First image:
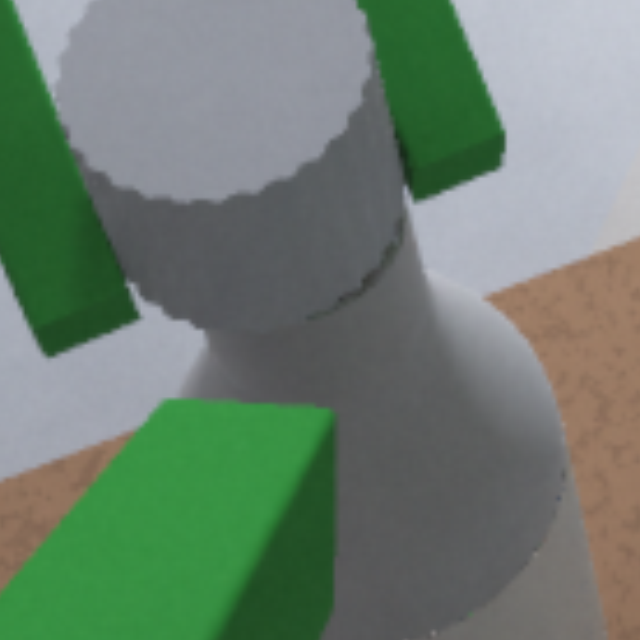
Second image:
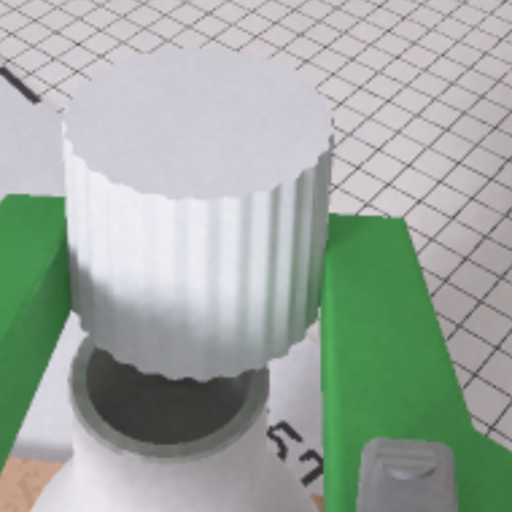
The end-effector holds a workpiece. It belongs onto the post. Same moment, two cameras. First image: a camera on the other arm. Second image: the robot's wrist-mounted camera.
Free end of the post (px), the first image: (291, 224)
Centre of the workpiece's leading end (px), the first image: (257, 202)
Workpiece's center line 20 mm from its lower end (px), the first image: (221, 90)
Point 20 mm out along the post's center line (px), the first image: (252, 103)
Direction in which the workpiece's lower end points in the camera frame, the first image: [0.05, 0.61, 0.79]
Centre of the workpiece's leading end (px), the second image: (196, 285)
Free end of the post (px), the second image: (168, 373)
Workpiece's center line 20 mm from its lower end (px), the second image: (198, 146)
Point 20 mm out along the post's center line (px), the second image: (166, 253)
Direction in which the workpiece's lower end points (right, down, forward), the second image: [-0.02, 0.89, 0.46]
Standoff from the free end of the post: 10.7 mm
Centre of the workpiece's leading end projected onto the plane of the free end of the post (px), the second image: (196, 346)
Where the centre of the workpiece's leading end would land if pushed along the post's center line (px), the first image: (277, 264)
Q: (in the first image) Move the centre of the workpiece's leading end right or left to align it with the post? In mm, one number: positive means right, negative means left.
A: 2.6
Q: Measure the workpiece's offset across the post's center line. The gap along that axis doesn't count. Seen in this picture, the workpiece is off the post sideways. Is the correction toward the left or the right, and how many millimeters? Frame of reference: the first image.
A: Toward the right, 2.6 mm
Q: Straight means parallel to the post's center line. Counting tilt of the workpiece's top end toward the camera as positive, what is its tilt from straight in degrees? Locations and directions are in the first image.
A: 5°
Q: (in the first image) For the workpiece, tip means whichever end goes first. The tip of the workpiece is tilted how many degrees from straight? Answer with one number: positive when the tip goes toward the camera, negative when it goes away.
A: -5°
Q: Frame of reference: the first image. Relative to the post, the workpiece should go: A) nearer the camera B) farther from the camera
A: B
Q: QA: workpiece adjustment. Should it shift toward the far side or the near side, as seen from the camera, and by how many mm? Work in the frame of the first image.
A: Far side, 4.5 mm
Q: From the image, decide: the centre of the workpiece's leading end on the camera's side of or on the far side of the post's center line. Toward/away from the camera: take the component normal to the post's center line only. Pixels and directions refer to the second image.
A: Far side
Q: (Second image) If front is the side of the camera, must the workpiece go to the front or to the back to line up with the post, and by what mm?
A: To the front, 3.9 mm.
